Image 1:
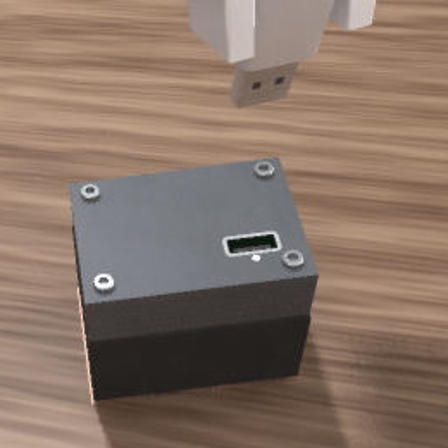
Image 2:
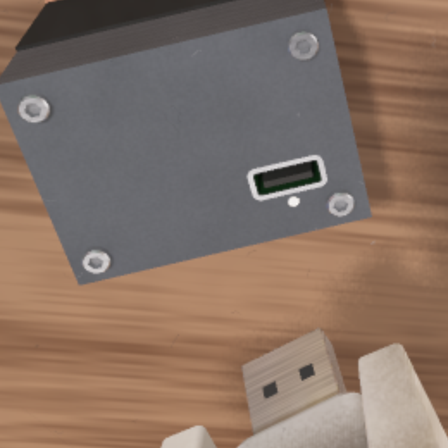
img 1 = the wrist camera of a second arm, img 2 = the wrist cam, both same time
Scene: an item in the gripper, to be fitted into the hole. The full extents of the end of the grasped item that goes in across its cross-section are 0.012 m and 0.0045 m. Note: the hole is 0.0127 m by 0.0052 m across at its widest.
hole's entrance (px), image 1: (251, 244)
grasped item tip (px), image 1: (257, 96)
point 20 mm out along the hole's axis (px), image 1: (259, 185)
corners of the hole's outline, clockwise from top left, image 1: (225, 240), (273, 233), (278, 248), (229, 254)
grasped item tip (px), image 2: (286, 354)
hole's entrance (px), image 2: (287, 177)
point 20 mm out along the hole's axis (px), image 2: (295, 242)
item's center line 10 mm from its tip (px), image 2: (302, 419)
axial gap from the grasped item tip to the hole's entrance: 44.8 mm
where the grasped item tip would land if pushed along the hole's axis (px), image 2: (272, 177)
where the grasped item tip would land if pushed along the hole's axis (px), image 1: (240, 242)
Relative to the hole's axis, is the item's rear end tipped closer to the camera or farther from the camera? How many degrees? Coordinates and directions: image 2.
farther, 7 degrees
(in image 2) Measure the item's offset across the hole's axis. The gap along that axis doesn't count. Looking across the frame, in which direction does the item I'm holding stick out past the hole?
To the left.
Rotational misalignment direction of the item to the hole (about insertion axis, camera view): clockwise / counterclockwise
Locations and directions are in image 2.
counterclockwise
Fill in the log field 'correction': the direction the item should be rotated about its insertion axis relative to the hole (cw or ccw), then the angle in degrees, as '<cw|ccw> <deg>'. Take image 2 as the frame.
cw 12
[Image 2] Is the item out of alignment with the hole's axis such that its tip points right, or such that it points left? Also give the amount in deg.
left, 7 degrees
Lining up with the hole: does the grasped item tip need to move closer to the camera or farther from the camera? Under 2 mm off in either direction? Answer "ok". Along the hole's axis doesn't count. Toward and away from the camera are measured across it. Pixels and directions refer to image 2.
ok
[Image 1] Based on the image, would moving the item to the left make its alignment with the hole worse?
Yes
